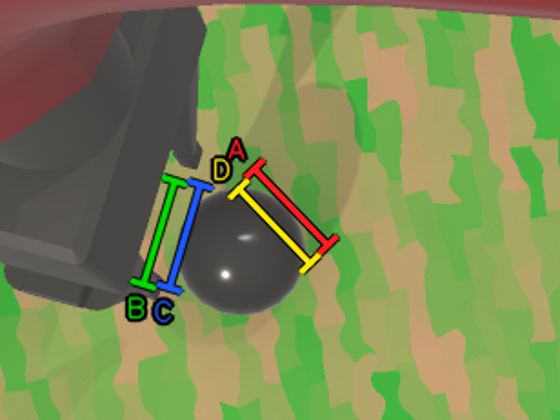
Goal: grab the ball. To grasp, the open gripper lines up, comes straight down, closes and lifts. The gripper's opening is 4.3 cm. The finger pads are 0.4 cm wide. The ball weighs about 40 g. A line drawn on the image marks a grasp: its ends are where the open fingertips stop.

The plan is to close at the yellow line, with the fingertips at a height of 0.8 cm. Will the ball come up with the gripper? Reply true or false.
false
